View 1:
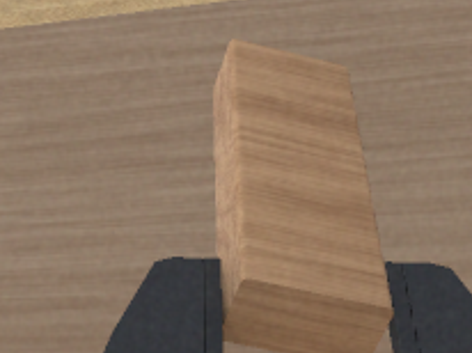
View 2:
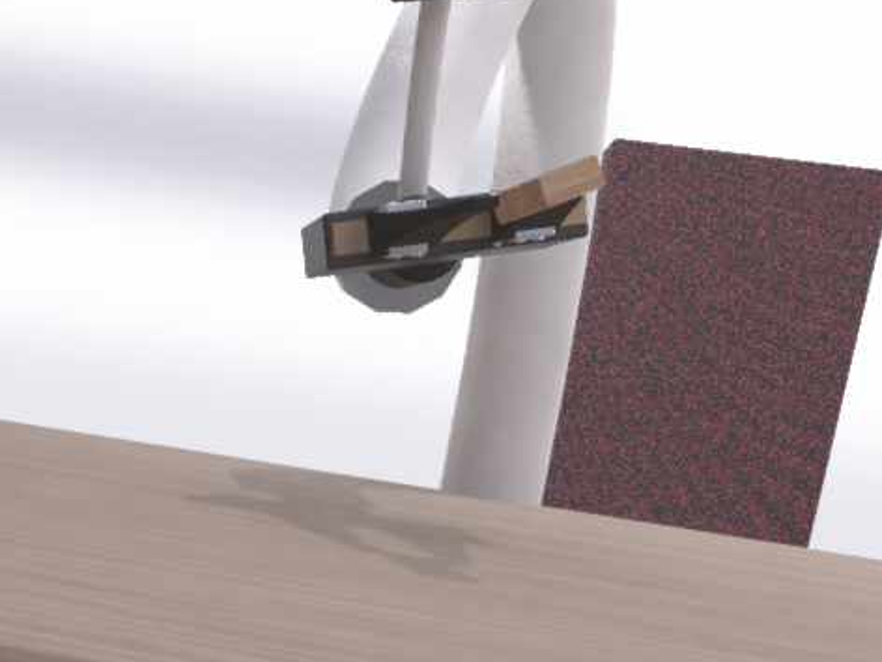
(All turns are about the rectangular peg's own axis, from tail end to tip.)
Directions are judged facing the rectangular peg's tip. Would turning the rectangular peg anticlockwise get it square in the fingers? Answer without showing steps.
No
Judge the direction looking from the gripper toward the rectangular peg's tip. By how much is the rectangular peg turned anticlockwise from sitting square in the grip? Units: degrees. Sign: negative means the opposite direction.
-13.8
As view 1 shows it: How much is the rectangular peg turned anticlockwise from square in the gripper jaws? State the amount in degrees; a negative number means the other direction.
-13.8
